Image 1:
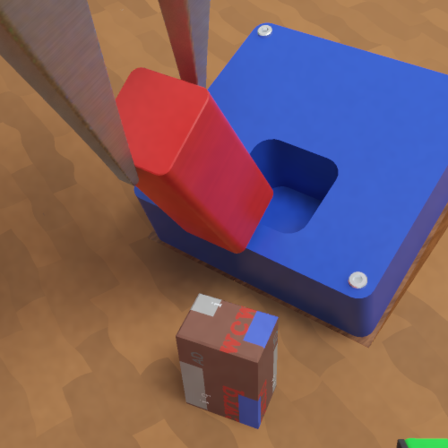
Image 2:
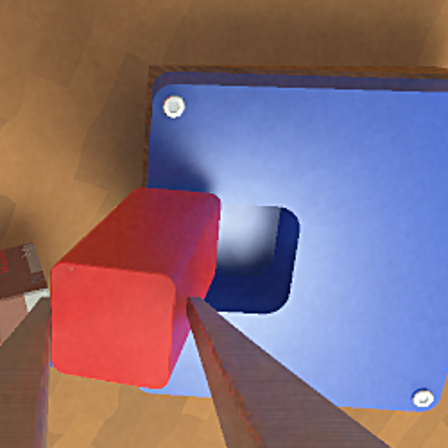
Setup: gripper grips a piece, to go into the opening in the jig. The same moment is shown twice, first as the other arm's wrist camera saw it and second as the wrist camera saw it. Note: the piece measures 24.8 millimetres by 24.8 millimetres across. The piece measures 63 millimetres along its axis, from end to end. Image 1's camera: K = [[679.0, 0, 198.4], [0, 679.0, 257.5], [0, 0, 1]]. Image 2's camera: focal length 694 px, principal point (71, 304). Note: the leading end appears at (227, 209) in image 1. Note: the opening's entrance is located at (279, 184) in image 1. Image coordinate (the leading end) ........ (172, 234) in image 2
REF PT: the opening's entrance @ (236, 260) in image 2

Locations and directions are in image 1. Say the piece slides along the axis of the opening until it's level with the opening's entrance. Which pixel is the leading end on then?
(229, 216)
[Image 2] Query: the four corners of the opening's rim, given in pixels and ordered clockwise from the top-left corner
(183, 202), (303, 207), (286, 315), (173, 309)
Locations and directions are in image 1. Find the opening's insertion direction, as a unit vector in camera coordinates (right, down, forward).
[0.22, 0.48, 0.85]
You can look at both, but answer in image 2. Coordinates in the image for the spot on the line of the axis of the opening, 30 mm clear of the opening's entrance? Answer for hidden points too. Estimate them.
(249, 304)
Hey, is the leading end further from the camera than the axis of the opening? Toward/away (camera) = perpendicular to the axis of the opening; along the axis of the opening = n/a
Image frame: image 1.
no
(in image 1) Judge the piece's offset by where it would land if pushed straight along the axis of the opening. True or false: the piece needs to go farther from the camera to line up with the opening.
True
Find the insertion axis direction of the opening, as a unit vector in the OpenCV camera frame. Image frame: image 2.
[0.10, -0.41, 0.91]
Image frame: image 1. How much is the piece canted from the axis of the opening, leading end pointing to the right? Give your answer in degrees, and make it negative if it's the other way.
10
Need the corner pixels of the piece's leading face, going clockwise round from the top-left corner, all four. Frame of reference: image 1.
(214, 165), (276, 189), (241, 256), (179, 228)
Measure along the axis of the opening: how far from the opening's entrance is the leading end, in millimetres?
5 mm
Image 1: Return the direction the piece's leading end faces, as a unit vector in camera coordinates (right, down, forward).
[0.35, 0.29, 0.89]
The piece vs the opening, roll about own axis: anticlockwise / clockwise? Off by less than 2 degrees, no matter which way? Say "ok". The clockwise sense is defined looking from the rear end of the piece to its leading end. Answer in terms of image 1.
ok
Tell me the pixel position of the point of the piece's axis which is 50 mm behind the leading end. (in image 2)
(126, 302)
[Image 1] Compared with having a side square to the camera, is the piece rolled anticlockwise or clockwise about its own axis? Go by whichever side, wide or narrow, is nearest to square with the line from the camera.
anticlockwise
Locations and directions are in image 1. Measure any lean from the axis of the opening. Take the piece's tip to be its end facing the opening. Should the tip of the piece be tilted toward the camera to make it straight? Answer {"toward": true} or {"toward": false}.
{"toward": true}
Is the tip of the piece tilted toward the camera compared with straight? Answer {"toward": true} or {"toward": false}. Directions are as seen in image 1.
{"toward": false}
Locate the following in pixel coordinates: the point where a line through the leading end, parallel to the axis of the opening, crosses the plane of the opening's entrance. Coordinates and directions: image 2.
(172, 229)
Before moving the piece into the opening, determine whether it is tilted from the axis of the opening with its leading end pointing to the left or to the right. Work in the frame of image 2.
right
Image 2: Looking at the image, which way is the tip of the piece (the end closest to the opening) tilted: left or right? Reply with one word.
right
